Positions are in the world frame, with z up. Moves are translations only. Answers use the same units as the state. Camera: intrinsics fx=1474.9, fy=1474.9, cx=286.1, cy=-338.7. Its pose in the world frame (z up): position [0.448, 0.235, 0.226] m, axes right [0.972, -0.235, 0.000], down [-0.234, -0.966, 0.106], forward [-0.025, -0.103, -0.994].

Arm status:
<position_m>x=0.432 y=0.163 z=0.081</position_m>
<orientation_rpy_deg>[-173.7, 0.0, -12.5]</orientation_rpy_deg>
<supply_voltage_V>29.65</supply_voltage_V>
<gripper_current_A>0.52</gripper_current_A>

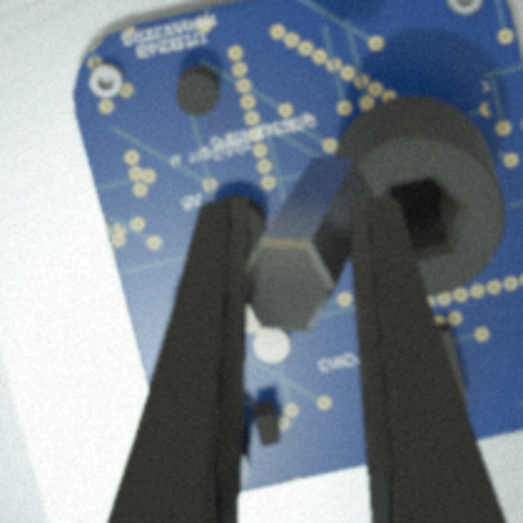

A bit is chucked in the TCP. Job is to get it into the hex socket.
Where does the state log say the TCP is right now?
x=0.432 y=0.163 z=0.081
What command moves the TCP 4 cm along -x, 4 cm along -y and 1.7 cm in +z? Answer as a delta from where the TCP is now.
x=-0.040 y=-0.040 z=0.017
